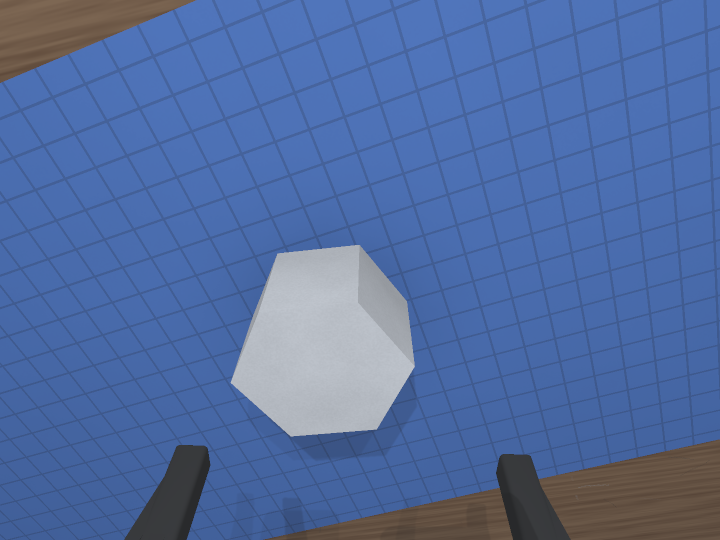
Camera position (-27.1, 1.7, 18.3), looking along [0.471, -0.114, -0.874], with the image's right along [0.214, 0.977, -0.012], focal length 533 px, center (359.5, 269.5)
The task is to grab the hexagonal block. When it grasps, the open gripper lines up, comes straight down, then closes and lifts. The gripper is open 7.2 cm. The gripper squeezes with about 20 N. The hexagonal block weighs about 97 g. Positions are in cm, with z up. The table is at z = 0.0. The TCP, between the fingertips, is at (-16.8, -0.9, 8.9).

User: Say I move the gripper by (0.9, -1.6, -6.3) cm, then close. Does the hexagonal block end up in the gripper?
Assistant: Yes.

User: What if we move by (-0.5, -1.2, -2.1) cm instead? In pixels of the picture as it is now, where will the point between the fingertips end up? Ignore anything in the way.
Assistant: (310, 394)

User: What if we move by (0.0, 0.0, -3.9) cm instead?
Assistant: (356, 360)

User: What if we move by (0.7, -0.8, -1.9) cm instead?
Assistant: (334, 428)

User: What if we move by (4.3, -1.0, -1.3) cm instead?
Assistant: (353, 526)

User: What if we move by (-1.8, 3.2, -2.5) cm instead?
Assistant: (458, 322)
